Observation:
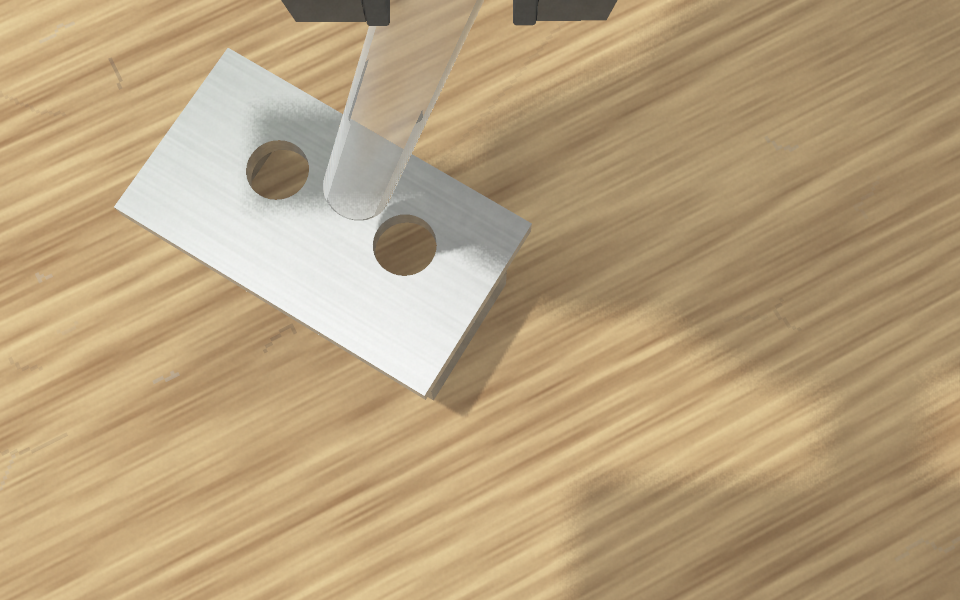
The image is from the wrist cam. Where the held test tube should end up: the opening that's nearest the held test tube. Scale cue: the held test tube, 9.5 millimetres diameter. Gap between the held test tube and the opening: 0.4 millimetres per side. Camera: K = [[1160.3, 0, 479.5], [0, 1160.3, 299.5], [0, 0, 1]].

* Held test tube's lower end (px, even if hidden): [356, 190]
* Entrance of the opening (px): [404, 244]
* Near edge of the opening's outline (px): [413, 274]
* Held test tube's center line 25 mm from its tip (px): [384, 118]
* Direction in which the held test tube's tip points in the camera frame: [-0.23, 0.25, 0.94]
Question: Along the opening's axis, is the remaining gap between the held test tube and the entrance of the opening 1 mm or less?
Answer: No
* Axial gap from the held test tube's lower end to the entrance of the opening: 24.7 mm
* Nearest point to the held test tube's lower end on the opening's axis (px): [393, 195]
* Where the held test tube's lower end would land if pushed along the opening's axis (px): [372, 240]
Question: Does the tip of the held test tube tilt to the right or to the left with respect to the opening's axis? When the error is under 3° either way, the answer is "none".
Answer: Left
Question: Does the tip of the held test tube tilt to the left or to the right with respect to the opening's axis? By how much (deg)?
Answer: 13° left
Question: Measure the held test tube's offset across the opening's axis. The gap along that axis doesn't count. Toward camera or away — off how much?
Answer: 2.0 mm away from the camera.
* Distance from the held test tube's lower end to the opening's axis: 5.1 mm
